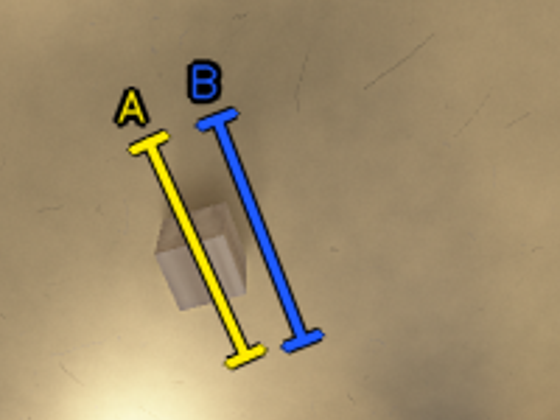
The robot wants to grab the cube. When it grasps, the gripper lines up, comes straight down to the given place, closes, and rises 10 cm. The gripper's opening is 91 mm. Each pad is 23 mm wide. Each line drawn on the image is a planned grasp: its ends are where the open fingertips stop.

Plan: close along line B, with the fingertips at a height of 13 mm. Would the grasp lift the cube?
No
